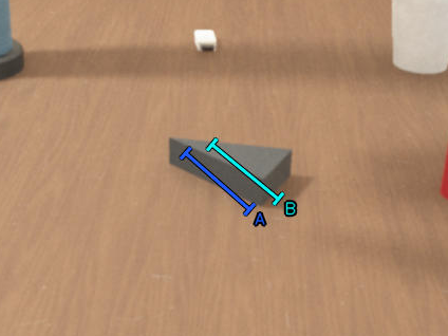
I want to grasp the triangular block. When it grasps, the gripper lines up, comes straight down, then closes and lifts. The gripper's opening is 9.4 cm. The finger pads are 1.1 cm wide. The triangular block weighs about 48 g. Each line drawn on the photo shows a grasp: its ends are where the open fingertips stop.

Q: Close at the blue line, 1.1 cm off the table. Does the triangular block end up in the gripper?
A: No
